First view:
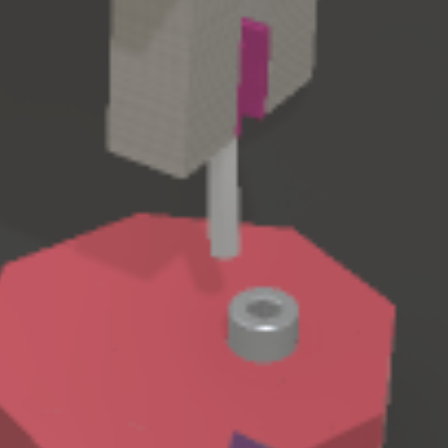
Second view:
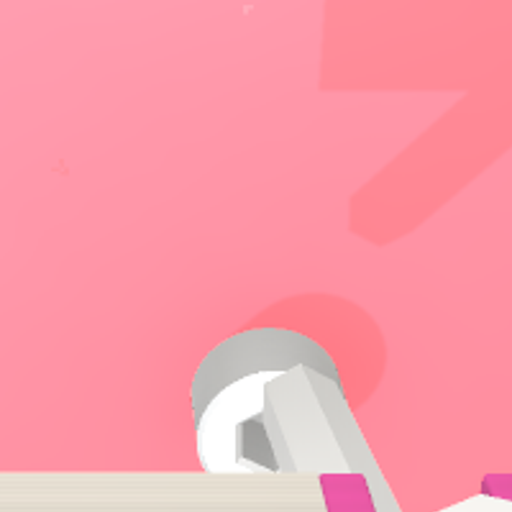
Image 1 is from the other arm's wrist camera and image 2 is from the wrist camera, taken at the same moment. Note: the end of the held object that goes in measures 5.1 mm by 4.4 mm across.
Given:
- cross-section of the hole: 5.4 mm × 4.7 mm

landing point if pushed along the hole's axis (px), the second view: [283, 344]
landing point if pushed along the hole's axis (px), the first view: [223, 289]
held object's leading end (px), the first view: [224, 253]

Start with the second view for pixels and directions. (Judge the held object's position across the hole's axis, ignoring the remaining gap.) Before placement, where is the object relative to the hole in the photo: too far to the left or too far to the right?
It's too far to the right.

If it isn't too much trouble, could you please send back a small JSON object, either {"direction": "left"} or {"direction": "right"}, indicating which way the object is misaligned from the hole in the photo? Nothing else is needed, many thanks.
{"direction": "right"}
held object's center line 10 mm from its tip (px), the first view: [223, 193]

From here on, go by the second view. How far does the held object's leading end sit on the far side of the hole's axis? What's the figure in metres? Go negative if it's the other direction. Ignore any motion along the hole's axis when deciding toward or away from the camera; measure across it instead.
-0.0074
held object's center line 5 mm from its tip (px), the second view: [314, 438]

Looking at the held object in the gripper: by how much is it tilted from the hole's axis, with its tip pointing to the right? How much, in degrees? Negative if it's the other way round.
-4

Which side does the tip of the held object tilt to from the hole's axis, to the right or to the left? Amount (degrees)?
4° left
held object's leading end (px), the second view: [298, 399]
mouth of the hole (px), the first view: [264, 306]
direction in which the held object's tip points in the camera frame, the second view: [-0.05, -0.27, 0.96]
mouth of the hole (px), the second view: [276, 442]
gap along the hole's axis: 0.0066 m

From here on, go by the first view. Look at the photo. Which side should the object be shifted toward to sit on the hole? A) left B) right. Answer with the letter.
B

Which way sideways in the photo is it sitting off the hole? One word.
left
